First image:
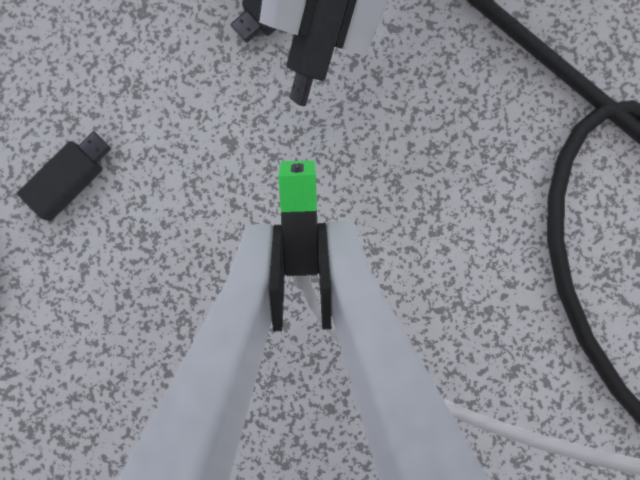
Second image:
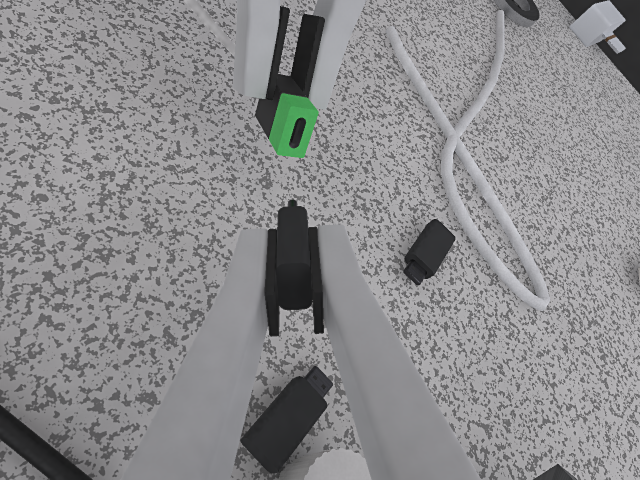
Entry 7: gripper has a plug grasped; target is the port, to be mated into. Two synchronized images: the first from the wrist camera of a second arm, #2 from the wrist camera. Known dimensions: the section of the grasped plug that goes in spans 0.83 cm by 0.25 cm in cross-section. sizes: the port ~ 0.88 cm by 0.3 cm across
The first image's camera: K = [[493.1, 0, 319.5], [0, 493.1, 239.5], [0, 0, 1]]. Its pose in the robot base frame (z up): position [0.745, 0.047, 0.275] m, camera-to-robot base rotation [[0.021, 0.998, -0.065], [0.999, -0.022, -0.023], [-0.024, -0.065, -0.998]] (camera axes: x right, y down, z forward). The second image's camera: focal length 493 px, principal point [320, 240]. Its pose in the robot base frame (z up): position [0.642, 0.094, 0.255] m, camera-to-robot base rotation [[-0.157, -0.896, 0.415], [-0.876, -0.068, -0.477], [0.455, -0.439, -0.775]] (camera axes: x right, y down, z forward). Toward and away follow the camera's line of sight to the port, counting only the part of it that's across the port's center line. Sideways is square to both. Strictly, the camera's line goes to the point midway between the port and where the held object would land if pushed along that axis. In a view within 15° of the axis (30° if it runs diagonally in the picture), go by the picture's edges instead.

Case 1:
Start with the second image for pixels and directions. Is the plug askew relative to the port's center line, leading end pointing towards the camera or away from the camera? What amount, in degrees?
away, 13°
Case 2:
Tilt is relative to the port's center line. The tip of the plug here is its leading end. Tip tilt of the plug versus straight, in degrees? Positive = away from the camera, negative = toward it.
+13°
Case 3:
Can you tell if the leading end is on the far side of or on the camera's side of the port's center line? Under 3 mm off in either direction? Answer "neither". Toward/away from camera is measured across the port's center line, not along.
far side
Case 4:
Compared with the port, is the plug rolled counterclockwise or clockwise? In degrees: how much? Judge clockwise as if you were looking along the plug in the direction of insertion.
counterclockwise, 19°
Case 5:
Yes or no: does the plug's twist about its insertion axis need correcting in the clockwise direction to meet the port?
Yes
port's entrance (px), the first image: [297, 167]
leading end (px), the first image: [297, 102]
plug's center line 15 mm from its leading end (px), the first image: [314, 39]
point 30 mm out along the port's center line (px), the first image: [290, 22]
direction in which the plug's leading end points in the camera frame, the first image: [-0.28, 0.88, 0.38]
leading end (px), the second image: [293, 212]
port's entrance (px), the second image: [297, 133]
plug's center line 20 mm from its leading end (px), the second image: [294, 257]
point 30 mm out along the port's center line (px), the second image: [340, 196]
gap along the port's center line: 12 mm
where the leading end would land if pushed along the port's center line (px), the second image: [279, 187]
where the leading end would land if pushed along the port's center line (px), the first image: [299, 151]
